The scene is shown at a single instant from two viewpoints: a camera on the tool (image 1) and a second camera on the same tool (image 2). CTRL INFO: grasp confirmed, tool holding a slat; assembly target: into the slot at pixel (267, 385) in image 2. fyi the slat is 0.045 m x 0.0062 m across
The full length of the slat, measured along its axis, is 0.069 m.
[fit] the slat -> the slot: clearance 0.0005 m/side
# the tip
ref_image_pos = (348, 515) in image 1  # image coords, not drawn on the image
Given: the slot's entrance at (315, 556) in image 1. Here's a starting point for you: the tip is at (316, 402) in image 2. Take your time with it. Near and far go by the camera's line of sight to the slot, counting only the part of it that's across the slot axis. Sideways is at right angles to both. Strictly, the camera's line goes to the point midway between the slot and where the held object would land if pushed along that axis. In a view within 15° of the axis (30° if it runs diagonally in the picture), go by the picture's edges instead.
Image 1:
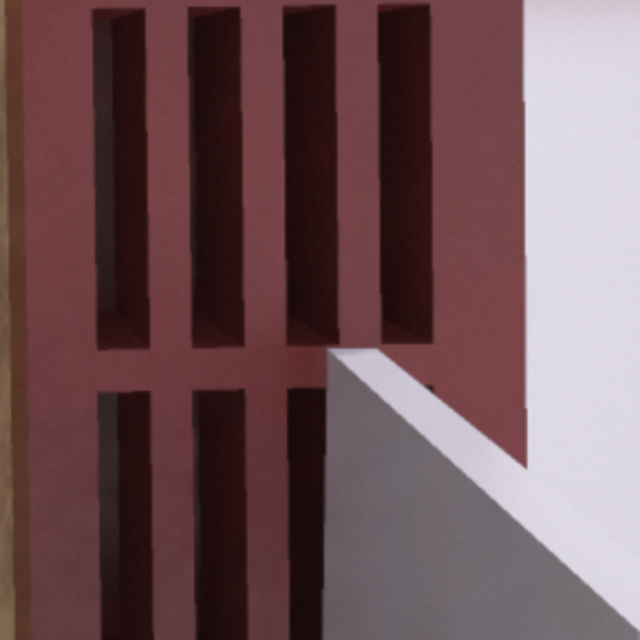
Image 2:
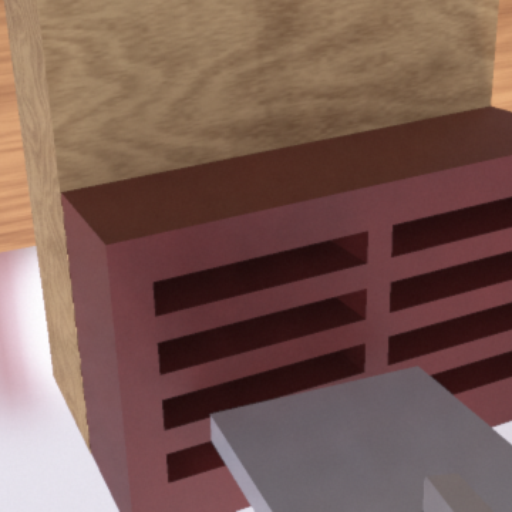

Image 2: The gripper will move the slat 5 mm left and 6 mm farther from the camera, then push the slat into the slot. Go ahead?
No. That move goes the wrong way. Swing the slat's tail end 3° right and 4° farther from the camera, pivoting on its tip. Move the slat 5 mm left and 6 mm closer to the camera. Then push it straight in.
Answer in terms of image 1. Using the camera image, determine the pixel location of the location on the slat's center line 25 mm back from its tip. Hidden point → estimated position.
(426, 614)
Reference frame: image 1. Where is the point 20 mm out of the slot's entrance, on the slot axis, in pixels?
(371, 622)
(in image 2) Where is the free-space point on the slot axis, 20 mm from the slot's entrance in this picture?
(324, 445)
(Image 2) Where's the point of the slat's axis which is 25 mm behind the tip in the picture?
(389, 484)
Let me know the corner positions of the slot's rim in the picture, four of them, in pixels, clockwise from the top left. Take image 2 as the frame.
(161, 400), (365, 342), (364, 372), (164, 431)
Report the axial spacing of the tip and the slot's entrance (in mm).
6 mm
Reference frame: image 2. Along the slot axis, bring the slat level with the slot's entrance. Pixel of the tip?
(300, 386)
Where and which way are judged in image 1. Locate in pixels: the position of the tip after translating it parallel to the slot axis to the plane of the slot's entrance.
(332, 500)
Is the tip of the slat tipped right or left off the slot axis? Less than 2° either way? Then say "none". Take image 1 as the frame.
none
